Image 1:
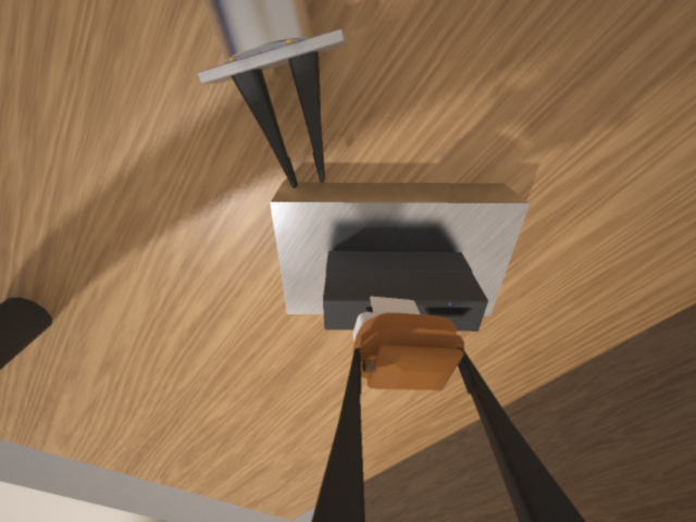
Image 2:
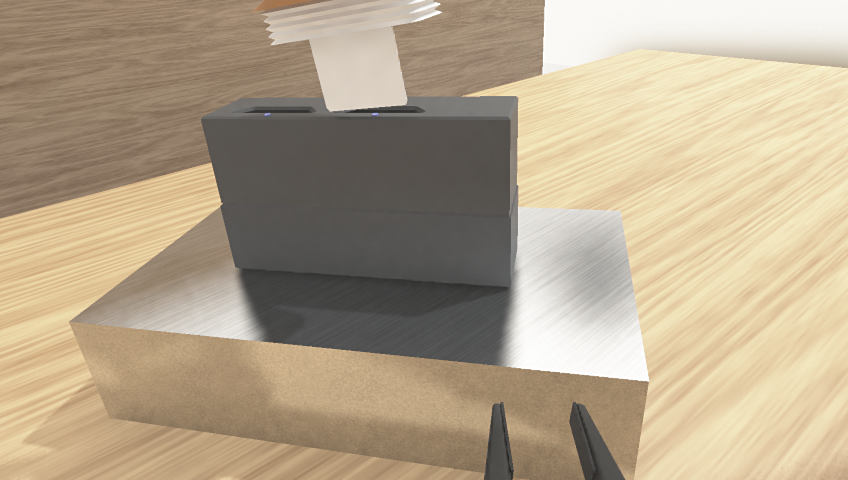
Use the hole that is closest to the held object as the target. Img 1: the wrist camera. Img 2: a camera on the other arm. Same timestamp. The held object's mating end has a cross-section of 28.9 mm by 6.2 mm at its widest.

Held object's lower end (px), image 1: [390, 301]
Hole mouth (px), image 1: [389, 311]
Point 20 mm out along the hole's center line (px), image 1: [392, 334]
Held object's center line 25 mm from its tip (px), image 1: [401, 331]
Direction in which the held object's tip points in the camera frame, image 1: [-0.11, -0.54, 0.83]
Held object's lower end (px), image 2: [370, 105]
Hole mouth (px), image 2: [381, 109]
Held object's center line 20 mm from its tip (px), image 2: [355, 38]
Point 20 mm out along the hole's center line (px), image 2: [375, 46]
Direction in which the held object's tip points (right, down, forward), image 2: [0.18, 0.89, 0.42]
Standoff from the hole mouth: 4 mm
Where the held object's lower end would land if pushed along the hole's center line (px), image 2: [372, 119]
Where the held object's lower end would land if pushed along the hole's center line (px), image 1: [390, 297]
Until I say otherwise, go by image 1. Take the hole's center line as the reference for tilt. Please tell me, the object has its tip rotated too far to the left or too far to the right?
Too far to the left.
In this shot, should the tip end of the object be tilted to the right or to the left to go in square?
It should be tilted to the right.
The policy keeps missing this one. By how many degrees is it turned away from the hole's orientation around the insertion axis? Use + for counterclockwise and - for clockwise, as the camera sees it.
-11.8°
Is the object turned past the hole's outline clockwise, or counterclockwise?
clockwise
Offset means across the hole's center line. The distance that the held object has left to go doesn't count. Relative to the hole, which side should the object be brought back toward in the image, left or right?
Left
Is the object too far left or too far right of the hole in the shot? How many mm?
Right, 2 mm
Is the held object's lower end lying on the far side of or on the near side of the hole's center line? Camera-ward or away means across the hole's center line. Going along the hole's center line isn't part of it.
Near side
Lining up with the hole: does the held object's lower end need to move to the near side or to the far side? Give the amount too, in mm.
12 mm to the far side
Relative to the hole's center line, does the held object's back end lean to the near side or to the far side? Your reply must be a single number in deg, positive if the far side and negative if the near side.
1.4
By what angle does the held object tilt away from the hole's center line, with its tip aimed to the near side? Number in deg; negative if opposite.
1.4
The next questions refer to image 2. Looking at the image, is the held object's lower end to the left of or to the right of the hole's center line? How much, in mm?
3 mm left
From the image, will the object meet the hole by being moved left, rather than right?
No
